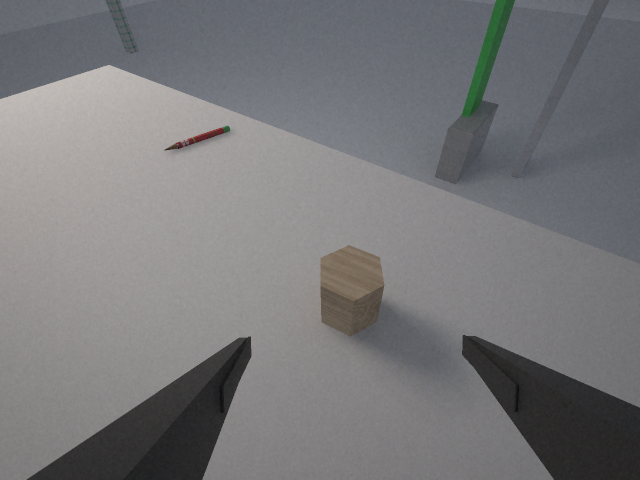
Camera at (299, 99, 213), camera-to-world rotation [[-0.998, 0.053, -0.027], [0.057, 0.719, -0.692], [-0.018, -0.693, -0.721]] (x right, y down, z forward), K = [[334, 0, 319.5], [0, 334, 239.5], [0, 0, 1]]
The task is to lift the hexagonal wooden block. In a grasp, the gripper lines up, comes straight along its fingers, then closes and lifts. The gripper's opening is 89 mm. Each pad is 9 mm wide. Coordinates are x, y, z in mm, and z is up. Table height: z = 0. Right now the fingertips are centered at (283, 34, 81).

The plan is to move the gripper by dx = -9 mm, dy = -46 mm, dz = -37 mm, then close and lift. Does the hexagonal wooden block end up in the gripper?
No
